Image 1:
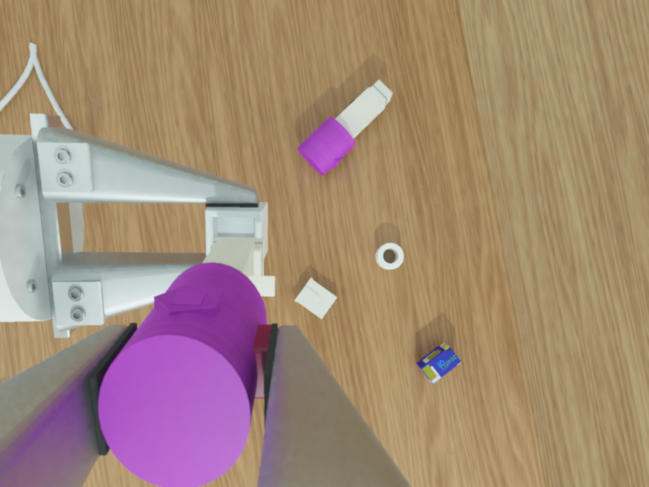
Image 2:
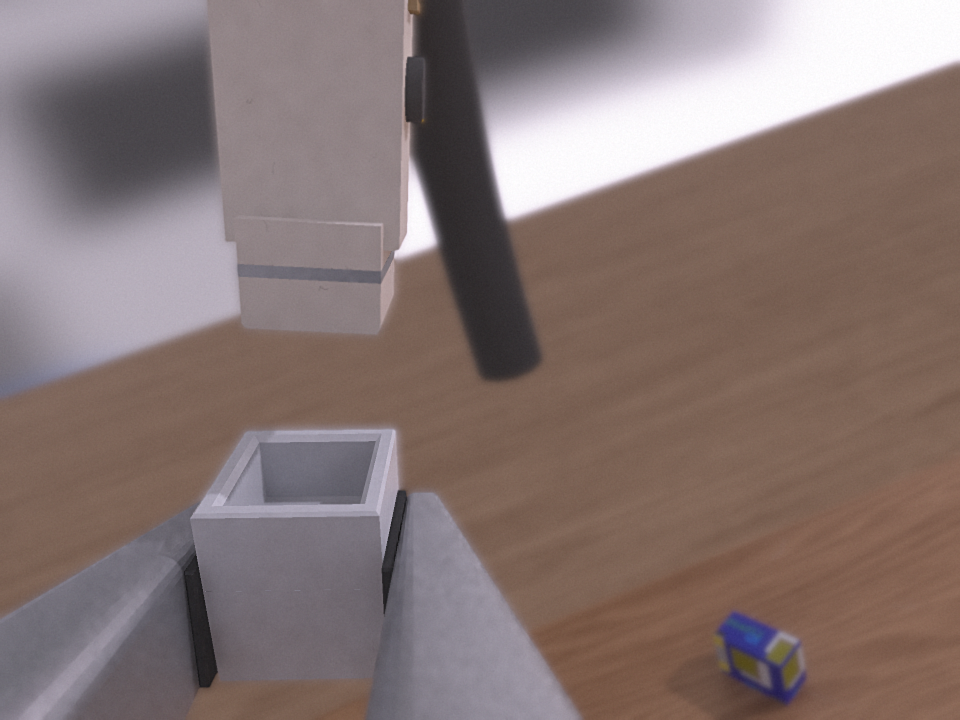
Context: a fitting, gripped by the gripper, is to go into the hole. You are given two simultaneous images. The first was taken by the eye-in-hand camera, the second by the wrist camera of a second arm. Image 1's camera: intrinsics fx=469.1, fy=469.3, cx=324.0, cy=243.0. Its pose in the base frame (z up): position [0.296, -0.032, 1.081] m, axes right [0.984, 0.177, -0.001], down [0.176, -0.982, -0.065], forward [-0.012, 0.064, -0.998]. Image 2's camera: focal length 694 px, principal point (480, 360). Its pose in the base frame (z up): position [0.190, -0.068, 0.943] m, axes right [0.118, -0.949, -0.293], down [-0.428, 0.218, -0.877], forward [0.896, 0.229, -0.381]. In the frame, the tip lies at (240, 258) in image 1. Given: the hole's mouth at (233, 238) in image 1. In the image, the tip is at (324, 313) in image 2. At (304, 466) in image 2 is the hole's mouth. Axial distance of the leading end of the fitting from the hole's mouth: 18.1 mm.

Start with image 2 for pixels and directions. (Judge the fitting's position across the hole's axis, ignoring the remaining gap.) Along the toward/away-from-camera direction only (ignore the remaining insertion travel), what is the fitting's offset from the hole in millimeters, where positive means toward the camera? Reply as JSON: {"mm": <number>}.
{"mm": -4.6}
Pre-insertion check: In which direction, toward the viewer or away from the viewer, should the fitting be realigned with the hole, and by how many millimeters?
Toward the viewer, 4.6 mm
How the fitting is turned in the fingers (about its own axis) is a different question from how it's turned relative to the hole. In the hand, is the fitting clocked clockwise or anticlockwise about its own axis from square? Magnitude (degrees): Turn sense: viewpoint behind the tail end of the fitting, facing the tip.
clockwise, 1°
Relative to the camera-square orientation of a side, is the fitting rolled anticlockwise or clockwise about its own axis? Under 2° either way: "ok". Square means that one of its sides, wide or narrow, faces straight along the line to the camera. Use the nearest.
clockwise
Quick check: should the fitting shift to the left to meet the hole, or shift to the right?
It should shift to the left.
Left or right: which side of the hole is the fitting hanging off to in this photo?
right
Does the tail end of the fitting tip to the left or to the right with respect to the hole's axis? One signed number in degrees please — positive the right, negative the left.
+4
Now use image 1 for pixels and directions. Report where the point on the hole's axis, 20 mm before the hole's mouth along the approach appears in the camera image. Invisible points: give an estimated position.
(223, 251)
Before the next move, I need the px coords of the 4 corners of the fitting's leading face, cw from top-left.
(218, 237), (262, 238), (262, 279), (219, 278)
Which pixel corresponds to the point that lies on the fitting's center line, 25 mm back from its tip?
(229, 286)
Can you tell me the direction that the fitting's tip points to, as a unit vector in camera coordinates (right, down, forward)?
[-0.04, -0.29, 0.96]
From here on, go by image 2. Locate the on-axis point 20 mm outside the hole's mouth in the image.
(288, 312)
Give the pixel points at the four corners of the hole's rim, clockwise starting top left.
(258, 437), (375, 436), (359, 500), (220, 502)
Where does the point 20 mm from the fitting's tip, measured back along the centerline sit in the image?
(320, 143)
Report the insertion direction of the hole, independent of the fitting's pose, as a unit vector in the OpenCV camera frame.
[0.00, 0.93, 0.36]
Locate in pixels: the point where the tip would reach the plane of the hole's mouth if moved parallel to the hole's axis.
(336, 445)
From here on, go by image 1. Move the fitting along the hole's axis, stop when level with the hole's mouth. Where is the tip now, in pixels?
(248, 246)
